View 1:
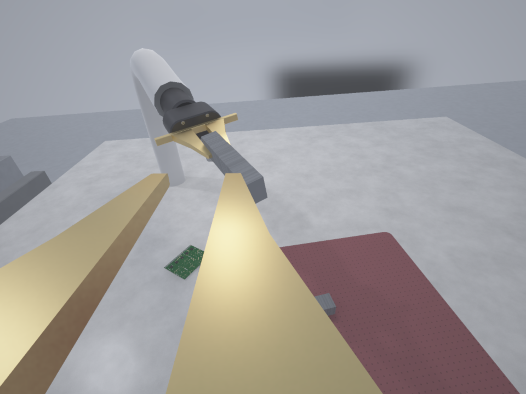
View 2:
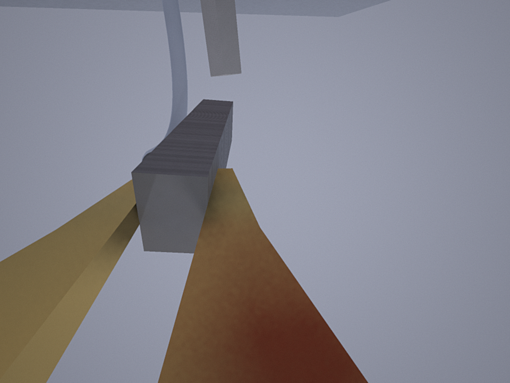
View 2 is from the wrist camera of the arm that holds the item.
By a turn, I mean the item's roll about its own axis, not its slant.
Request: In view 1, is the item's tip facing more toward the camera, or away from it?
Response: Toward
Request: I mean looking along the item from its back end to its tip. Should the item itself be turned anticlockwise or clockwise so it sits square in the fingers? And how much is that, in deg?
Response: Anticlockwise, 4°
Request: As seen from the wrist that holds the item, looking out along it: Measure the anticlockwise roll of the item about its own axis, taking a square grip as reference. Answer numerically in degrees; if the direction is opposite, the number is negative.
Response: -4
